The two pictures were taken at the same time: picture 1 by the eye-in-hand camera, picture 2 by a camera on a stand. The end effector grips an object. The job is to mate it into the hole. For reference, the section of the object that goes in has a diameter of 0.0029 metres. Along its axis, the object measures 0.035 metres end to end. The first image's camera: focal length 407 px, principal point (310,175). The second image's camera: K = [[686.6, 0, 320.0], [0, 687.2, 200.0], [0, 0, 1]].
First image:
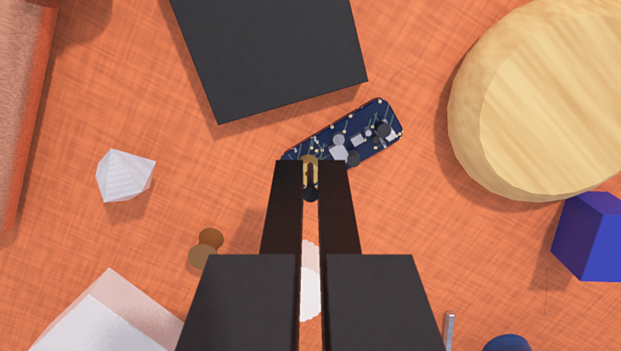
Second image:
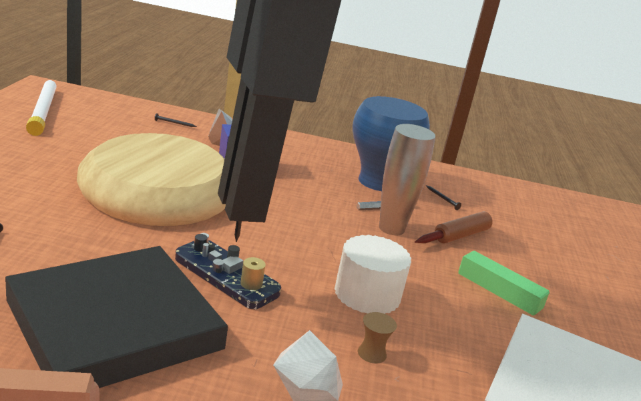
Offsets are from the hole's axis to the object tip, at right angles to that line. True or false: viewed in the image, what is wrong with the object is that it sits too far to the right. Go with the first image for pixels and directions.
True
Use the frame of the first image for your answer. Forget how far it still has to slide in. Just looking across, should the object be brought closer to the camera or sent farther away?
farther away
